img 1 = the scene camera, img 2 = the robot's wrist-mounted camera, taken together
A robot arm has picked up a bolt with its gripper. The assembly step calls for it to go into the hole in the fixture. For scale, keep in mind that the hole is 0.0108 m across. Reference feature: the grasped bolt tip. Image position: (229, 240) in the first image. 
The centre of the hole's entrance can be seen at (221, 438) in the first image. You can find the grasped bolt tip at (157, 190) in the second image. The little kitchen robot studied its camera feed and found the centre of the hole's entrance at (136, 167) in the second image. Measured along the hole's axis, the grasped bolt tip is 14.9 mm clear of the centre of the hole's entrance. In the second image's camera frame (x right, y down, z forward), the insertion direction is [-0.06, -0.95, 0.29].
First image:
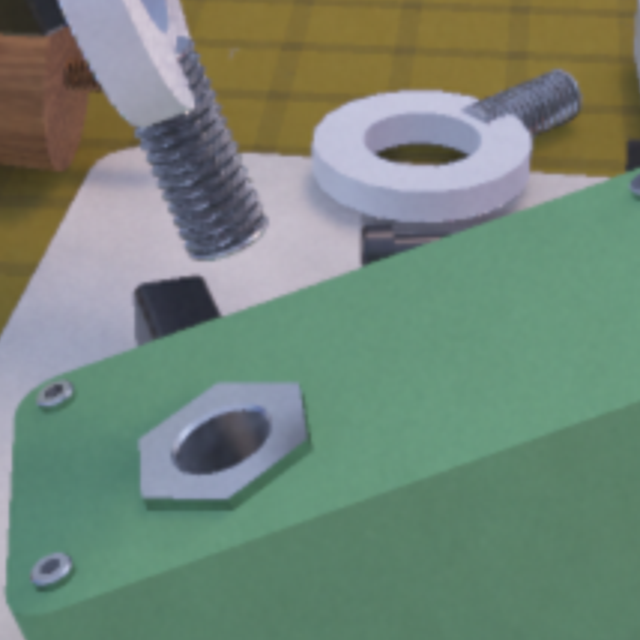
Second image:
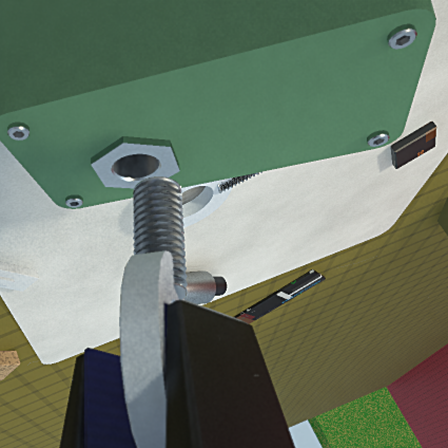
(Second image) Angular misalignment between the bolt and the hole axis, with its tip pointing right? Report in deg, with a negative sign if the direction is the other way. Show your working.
Tip at (157, 190)
30 mm back along its center line: (161, 329)
If it were straight, that would be at (170, 335)
The difference has a component of 8.5 px left
At about 5.52 px/mm, that's 8.5 / 5.52 = 1.5 mm
Its tail end leans asin(1.5 / 30) = 3° that way, so its tip points right
Answer: 3
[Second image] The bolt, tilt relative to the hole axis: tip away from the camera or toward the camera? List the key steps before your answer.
Tip at (157, 190)
30 mm back along its center line: (161, 329)
If it were straight, that would be at (170, 335)
The difference has a component of 5.0 px toward the camera
At about 1.43 px/mm, that's 5.0 / 1.43 = 3.5 mm
Its tail end leans asin(3.5 / 30) = 7° that way, so its tip points away from the camera
Answer: Away
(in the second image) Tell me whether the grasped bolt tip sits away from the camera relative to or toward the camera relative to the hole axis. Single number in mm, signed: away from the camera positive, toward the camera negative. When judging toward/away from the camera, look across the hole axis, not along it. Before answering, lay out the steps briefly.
The second image: tip at (157, 190), hole at (136, 167)
The first image: tip at (229, 240), hole at (221, 438)
Let g be the gap along the axis, d the offset away from the second image's camera, and s the offset to the right in the second image
s ≈ 4.1 mm
In the second image it looks 4.7 mm out along the axis: 0.86 g + 0.52 d - 0.01 s = 4.7
In the first image it looks 19.4 mm out along the axis: 0.84 g - 0.51 d - 0.2 s = 19.4
Solving: g = 14.8 mm, d = -15.3 mm
Answer: -15.3
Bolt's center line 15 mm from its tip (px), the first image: (178, 122)
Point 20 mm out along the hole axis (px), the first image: (156, 290)
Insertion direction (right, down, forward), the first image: [0.29, 0.86, 0.43]
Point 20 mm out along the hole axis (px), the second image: (142, 246)
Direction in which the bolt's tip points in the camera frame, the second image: [0.00, -0.92, 0.40]
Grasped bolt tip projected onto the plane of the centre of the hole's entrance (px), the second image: (151, 126)
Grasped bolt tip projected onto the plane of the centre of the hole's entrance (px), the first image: (273, 345)
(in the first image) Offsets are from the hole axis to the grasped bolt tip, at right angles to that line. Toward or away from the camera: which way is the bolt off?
Away from the camera
